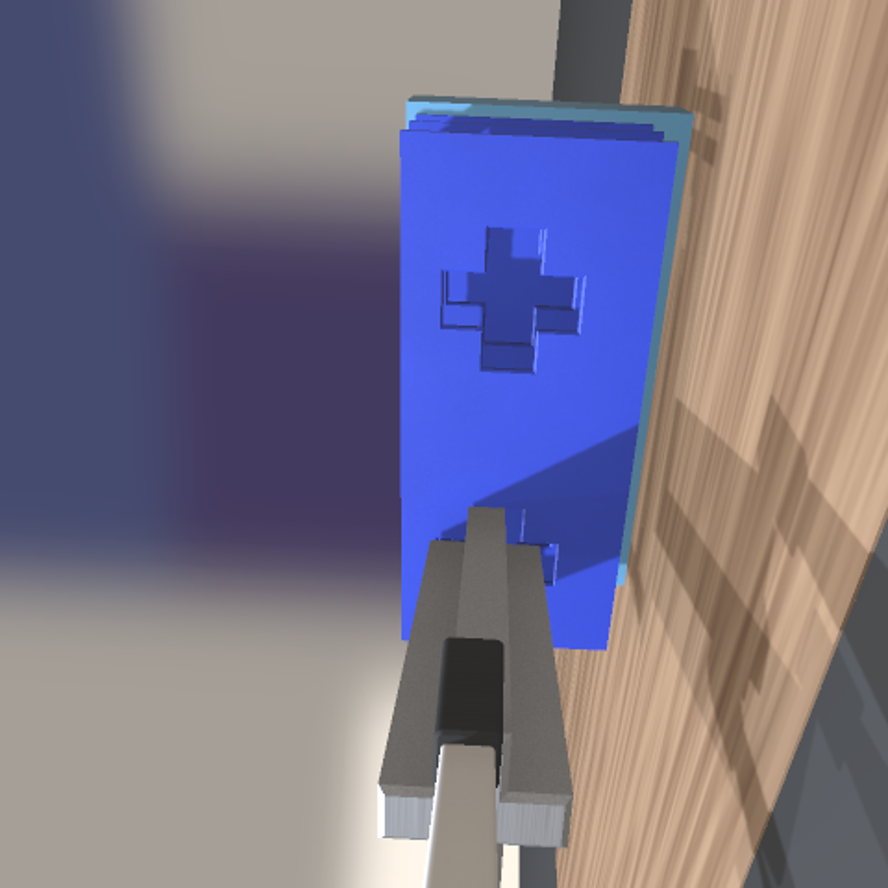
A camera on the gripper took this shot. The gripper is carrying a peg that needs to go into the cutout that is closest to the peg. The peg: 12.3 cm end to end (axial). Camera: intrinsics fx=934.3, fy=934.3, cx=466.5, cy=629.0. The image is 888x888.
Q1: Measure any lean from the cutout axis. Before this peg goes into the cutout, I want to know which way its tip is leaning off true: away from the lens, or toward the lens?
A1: Away from the lens
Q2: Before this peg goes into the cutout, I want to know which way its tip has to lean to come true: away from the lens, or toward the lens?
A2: Toward the lens
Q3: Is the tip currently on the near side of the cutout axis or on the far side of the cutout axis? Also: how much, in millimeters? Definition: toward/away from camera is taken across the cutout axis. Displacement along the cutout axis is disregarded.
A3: near side, 2.4 mm
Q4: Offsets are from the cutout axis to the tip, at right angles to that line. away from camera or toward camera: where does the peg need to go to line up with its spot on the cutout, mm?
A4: away from camera, 2.4 mm
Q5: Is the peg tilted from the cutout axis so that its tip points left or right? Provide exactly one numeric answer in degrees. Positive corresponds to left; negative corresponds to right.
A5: 0
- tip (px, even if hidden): [483, 558]
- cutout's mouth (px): [496, 562]
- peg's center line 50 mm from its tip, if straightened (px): [479, 664]
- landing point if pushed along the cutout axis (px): [484, 554]
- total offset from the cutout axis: 4.2 mm
